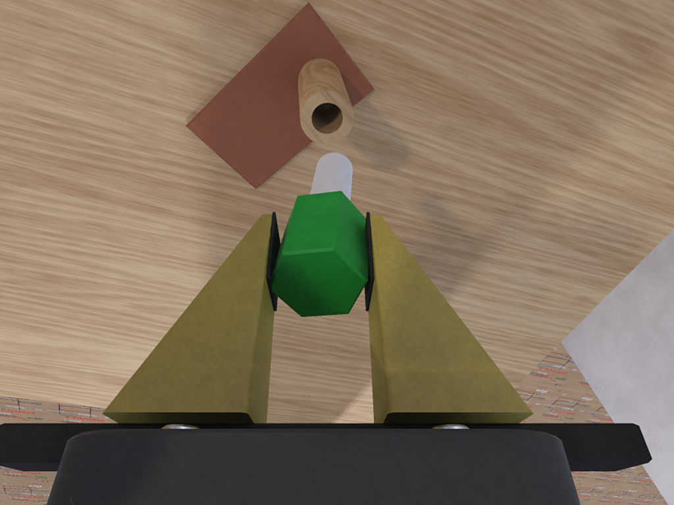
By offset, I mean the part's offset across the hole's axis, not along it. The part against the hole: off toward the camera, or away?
away
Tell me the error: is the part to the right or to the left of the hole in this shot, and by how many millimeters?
To the left, 0.7 millimeters
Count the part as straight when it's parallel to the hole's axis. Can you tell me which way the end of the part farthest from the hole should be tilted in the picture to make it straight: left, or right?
Right
